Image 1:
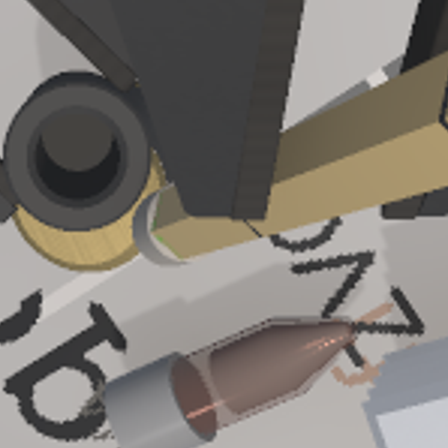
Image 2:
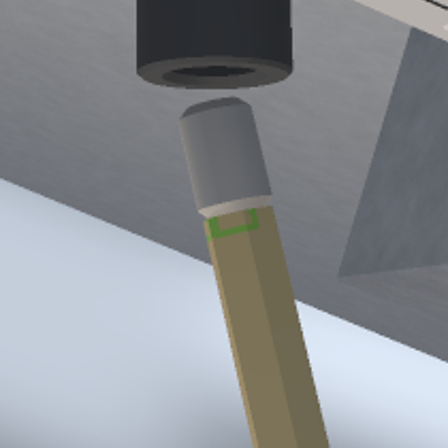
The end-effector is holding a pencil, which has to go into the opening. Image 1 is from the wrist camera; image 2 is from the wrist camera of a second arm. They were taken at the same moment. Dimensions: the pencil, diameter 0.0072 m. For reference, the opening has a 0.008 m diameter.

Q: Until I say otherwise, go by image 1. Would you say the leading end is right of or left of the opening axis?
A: right
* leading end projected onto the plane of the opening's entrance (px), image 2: (212, 97)
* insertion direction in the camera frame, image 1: [0.00, -0.21, 0.98]
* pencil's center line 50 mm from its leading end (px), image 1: (293, 181)
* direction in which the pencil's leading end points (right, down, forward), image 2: [-0.19, -0.94, 0.28]

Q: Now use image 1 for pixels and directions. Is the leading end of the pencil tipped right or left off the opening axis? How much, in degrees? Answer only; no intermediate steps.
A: left, 8 deg

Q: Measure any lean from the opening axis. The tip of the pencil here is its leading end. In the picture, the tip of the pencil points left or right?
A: left
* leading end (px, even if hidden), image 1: (167, 228)
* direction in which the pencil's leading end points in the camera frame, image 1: [-0.13, -0.05, 0.99]
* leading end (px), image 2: (212, 104)
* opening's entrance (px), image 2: (214, 76)
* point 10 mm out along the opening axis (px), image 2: (216, 188)

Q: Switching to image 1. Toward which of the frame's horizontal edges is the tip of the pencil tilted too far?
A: Toward the bottom edge

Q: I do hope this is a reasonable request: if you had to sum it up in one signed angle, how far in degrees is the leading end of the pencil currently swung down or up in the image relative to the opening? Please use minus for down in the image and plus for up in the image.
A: -9°
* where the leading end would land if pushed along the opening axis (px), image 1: (167, 227)

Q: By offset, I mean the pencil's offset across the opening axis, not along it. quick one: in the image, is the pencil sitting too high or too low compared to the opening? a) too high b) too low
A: b
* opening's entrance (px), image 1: (77, 157)
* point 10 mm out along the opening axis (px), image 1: (77, 163)

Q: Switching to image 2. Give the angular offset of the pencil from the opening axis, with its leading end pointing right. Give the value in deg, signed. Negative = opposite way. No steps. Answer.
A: -12

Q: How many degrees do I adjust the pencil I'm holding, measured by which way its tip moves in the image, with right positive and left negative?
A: 12°
